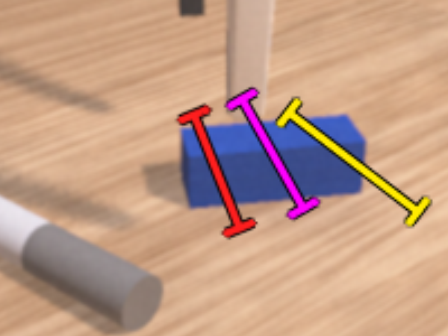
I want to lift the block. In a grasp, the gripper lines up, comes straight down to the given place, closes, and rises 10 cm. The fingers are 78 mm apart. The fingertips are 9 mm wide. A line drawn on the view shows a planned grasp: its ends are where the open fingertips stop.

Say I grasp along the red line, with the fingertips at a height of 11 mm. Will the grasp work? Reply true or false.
true
